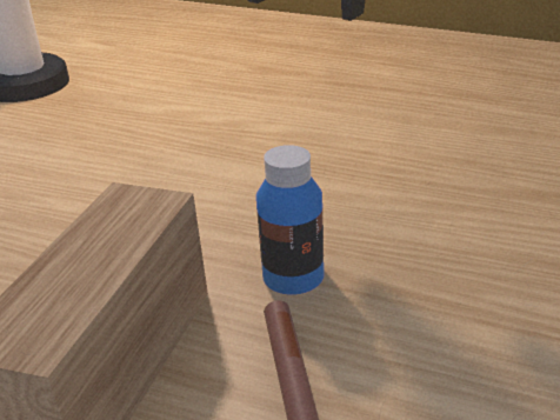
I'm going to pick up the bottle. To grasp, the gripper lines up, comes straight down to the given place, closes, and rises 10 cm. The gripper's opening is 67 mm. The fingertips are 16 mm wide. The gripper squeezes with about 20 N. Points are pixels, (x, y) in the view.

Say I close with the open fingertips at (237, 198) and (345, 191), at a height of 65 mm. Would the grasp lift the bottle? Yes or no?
Yes
